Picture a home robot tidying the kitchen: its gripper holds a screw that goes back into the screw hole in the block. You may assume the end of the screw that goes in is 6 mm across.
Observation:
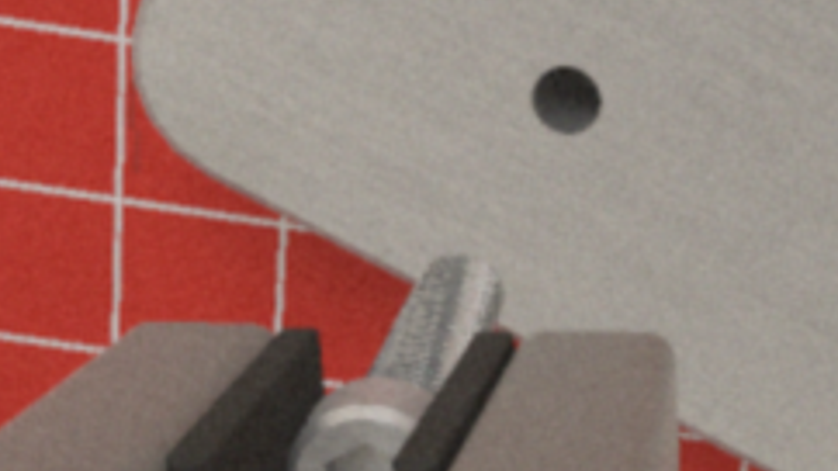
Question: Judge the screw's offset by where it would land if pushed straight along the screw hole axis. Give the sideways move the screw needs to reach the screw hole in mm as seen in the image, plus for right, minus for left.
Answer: -2 mm
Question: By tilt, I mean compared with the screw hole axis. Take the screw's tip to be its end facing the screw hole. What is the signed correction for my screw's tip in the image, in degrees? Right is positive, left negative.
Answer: 2°
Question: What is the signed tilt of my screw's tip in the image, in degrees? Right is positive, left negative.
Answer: -2°
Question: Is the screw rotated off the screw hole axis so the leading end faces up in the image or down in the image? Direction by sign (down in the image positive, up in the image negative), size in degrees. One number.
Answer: -1
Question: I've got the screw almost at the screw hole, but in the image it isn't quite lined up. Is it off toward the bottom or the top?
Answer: top
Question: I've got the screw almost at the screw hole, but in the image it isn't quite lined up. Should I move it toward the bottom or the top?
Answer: bottom
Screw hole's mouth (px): x=566, y=100
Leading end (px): x=461, y=291
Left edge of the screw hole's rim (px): x=531, y=100
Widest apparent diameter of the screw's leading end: 85 px
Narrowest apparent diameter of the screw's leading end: 78 px
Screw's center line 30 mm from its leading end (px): x=380, y=463
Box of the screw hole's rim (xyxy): [531, 65, 601, 134]
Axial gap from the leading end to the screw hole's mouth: 60 mm
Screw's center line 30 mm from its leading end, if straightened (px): x=361, y=455
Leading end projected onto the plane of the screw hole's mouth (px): x=583, y=93
